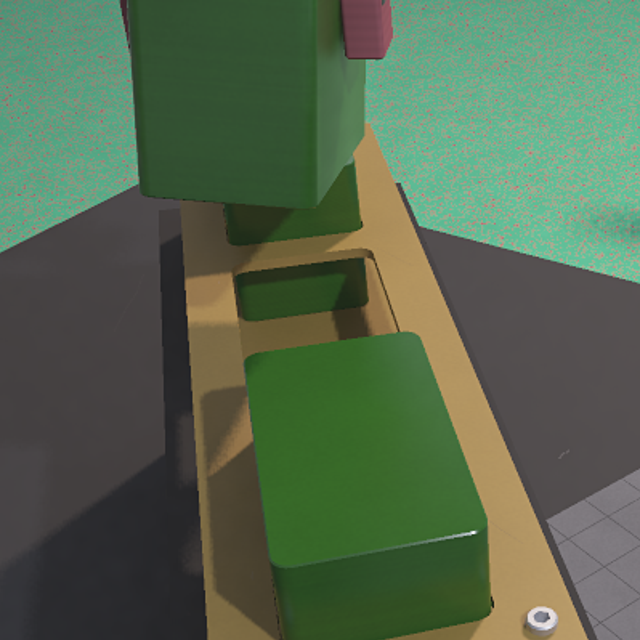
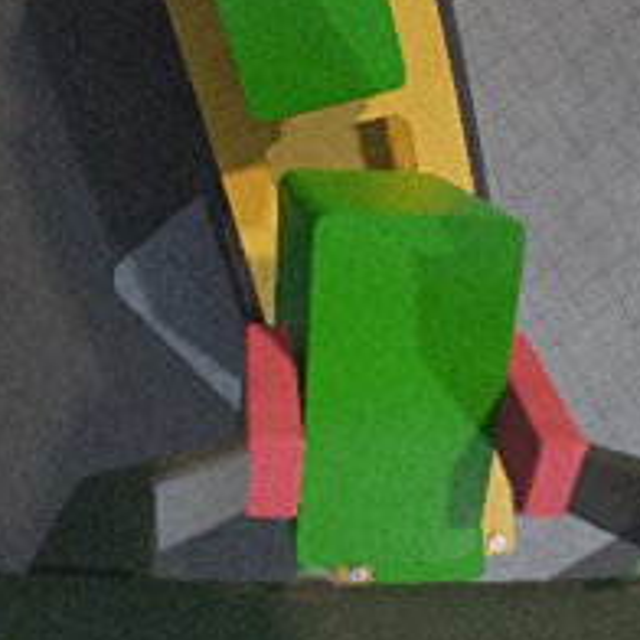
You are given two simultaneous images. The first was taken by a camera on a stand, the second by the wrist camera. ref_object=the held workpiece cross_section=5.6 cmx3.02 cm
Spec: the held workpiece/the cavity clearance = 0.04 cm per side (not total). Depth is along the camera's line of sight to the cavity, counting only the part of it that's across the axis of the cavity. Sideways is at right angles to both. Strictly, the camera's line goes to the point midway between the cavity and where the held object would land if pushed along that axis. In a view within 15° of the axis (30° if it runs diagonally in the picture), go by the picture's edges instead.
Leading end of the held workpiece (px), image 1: (263, 161)
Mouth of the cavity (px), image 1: (316, 317)
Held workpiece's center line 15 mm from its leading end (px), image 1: (262, 81)
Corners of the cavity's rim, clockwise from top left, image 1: (230, 264), (370, 246), (416, 379), (249, 405)
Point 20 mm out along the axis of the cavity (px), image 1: (305, 229)
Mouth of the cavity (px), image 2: (363, 249)
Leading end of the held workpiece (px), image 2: (355, 321)
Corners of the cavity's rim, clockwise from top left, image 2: (261, 146), (406, 111), (450, 341), (323, 371)
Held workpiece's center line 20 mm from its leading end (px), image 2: (380, 362)
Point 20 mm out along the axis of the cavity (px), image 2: (376, 288)
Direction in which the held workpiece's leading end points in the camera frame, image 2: [-0.03, -0.42, 0.91]
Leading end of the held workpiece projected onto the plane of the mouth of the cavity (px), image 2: (335, 248)
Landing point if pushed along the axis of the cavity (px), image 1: (286, 317)

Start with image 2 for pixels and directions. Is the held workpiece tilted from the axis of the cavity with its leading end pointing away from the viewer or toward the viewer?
Away

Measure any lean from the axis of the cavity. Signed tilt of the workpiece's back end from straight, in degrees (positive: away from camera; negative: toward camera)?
-7°

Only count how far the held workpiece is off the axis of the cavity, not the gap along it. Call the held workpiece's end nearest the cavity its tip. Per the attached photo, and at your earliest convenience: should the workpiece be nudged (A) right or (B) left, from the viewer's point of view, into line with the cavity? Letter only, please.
A

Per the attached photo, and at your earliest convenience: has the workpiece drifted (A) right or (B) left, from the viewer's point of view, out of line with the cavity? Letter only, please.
B

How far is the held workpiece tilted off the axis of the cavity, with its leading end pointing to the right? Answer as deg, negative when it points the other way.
-7

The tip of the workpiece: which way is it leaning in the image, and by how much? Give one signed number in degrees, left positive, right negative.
7°

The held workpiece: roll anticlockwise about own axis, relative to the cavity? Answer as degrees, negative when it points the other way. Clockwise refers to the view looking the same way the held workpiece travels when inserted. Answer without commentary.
-17

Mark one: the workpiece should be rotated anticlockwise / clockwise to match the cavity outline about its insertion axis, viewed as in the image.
anticlockwise

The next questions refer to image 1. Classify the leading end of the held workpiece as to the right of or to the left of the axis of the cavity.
Left
